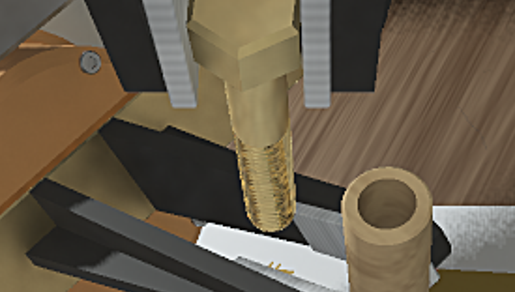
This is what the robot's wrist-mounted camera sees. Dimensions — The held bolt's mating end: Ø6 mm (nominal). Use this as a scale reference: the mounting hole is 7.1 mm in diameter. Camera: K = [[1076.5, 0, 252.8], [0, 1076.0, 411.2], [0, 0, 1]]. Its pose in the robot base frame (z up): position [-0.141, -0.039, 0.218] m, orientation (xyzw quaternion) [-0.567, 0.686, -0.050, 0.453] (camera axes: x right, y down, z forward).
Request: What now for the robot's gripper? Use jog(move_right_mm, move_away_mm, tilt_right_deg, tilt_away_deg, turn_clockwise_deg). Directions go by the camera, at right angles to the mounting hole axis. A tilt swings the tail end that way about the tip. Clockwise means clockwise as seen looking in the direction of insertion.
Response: jog(13.8, -0.2, -3, 9, 0)
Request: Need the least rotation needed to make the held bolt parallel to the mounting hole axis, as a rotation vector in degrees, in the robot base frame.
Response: [-3, 8, 3]
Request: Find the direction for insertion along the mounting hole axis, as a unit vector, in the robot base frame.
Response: [0.37, 0.43, -0.82]
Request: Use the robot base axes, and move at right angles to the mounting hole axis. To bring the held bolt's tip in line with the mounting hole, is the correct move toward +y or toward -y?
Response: -y
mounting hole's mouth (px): (386, 203)
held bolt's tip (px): (271, 209)
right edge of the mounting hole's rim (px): (416, 199)
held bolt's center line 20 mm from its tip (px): (261, 131)
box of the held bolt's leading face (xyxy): [247, 187, 295, 232]
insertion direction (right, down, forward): [0.13, 0.36, 0.92]
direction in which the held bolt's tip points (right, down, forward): [0.07, 0.22, 0.97]
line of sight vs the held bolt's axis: 23 degrees
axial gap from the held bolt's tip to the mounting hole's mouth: 1.7 mm
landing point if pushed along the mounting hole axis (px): (273, 217)
